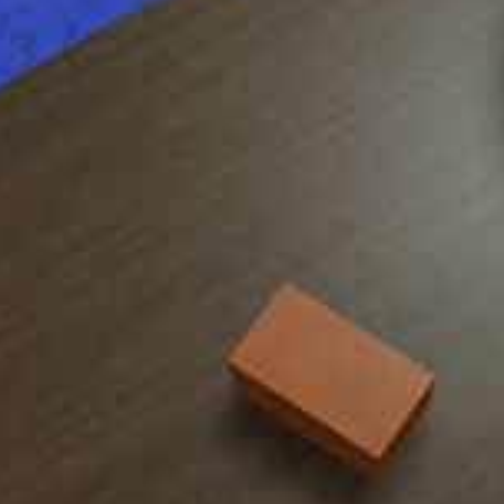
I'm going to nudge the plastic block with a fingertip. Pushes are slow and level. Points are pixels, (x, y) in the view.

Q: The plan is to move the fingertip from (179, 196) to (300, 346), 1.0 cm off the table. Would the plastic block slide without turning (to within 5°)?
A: Yes.
